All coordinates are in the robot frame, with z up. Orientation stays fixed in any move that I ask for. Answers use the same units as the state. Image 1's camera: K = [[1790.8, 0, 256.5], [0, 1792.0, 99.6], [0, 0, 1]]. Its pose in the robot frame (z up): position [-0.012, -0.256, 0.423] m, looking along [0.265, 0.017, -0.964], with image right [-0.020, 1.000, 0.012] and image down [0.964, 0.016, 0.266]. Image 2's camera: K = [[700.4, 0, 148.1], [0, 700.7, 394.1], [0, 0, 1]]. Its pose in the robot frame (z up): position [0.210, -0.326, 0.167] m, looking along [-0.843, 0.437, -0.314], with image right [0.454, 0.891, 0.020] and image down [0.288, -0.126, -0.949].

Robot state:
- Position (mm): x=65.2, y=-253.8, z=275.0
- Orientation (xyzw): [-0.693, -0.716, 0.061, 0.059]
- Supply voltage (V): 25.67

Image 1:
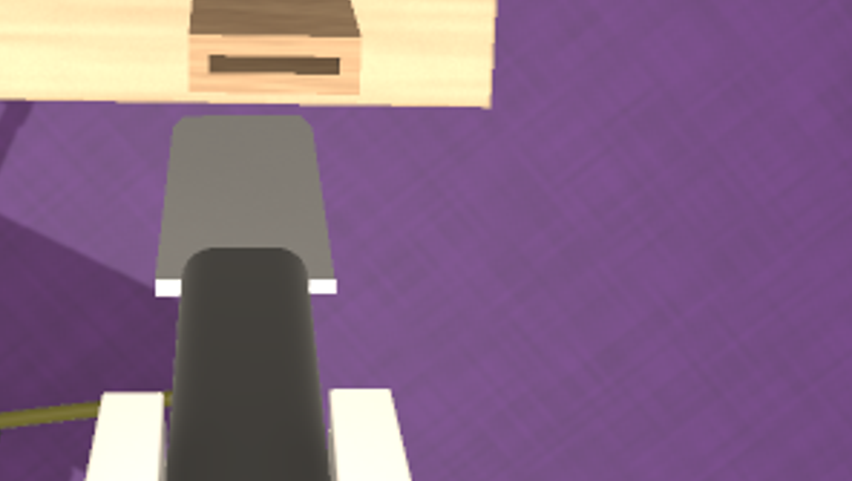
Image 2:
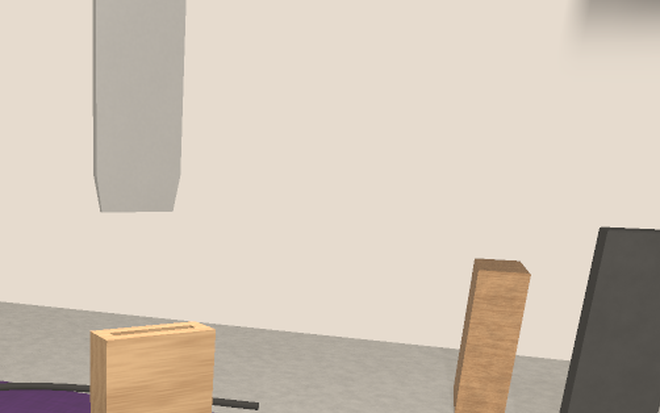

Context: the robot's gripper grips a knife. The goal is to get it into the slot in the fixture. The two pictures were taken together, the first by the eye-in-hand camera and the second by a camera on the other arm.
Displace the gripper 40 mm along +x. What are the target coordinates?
x=105.2, y=-253.8, z=275.0
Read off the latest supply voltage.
25.67 V
